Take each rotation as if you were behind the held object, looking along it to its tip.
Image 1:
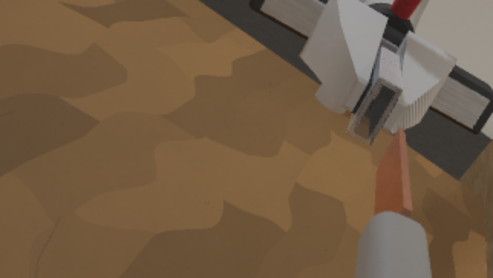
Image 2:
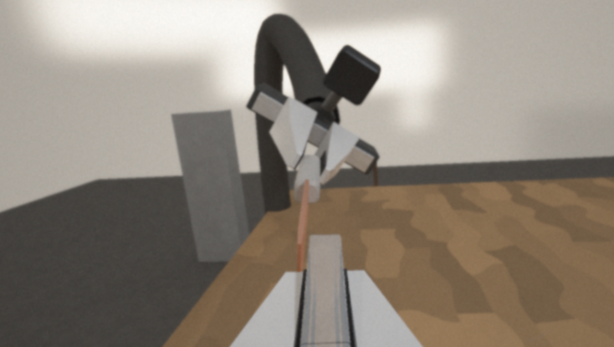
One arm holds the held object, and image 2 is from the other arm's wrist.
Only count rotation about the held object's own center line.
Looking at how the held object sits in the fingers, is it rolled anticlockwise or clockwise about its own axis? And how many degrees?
clockwise, 27°
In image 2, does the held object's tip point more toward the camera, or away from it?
toward
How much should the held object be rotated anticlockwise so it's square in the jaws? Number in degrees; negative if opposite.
27
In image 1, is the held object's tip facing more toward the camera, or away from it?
away
